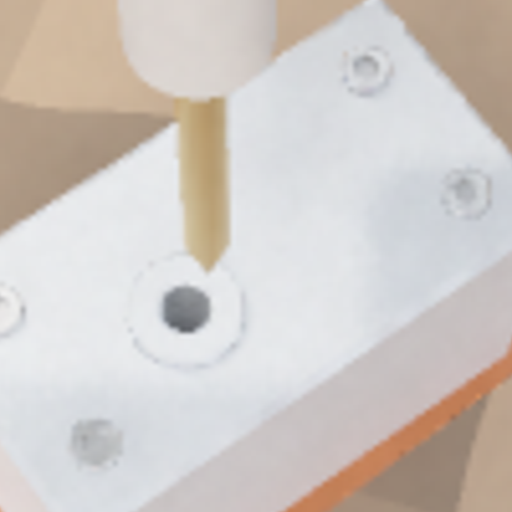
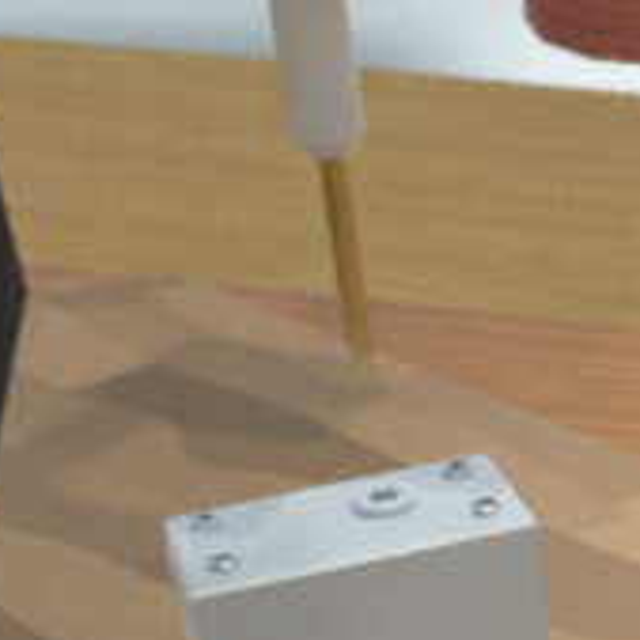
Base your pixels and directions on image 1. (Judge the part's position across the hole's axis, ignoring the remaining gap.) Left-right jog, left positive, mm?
1.5 mm
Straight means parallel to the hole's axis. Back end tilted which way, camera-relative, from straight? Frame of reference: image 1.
Away from the camera.
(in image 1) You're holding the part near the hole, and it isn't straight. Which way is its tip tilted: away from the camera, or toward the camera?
toward
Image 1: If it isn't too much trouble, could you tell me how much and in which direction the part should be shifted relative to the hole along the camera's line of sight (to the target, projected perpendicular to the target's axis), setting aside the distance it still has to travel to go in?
2.8 mm away from the camera
